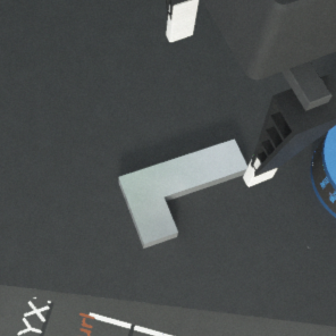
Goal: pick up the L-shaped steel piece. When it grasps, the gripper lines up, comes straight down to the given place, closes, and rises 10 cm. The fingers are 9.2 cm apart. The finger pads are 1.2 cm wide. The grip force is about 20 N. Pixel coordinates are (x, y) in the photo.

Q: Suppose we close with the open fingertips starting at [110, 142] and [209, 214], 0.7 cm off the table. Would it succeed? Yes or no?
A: Yes
